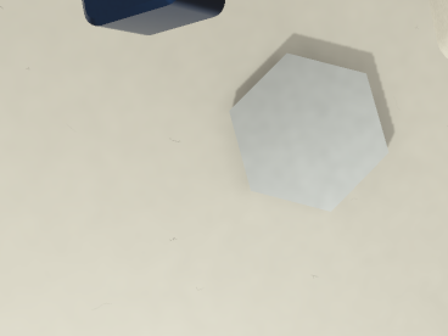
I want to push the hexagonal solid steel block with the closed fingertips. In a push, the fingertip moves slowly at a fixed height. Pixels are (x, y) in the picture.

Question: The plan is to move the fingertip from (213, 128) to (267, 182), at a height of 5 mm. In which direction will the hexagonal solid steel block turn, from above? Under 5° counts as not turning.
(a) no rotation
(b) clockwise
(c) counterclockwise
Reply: c
